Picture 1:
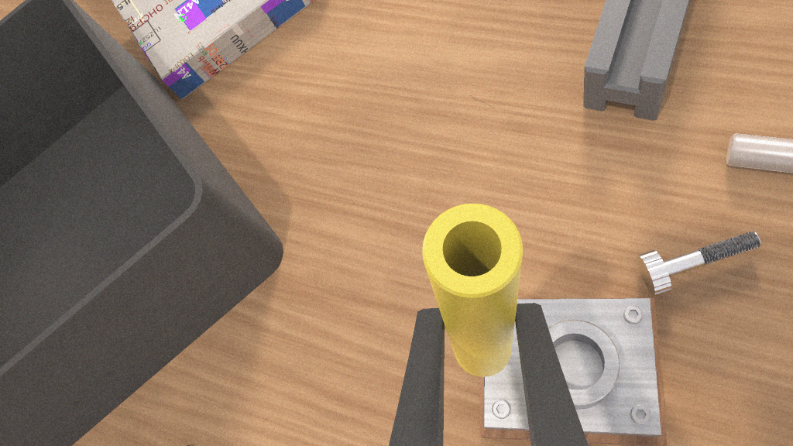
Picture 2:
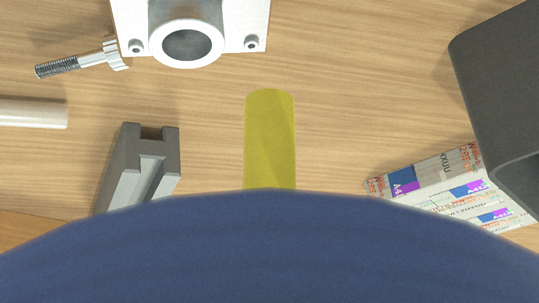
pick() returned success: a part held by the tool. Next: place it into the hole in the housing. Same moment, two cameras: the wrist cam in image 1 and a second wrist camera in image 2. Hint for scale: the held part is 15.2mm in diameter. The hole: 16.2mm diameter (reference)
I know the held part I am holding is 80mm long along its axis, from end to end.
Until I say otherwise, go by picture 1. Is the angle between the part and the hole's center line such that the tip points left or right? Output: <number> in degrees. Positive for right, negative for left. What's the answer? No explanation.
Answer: -6
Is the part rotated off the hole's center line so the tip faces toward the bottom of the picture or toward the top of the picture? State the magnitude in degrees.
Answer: 1° down
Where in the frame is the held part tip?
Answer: (482, 347)
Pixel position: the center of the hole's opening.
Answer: (575, 361)
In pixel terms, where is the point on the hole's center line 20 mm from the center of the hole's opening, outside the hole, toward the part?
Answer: (575, 349)
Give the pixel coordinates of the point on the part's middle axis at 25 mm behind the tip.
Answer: (480, 327)
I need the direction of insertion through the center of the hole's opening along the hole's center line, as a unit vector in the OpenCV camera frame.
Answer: [0.25, 0.35, 0.90]
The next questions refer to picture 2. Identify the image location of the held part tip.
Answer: (269, 102)
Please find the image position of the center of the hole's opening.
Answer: (187, 45)
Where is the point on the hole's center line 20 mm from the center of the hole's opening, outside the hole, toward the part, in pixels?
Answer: (189, 97)
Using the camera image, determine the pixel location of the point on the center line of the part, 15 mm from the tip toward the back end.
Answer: (269, 145)
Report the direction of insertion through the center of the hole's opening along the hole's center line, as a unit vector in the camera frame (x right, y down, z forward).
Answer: [-0.11, -0.87, 0.48]
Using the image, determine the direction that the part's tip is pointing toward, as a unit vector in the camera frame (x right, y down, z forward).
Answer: [0.00, -0.88, 0.47]
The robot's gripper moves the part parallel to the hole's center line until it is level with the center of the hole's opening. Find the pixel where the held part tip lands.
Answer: (261, 41)
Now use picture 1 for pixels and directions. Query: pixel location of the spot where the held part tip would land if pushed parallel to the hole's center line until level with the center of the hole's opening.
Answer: (492, 361)
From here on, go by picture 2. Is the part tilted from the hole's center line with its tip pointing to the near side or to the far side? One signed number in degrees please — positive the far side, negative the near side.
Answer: -1
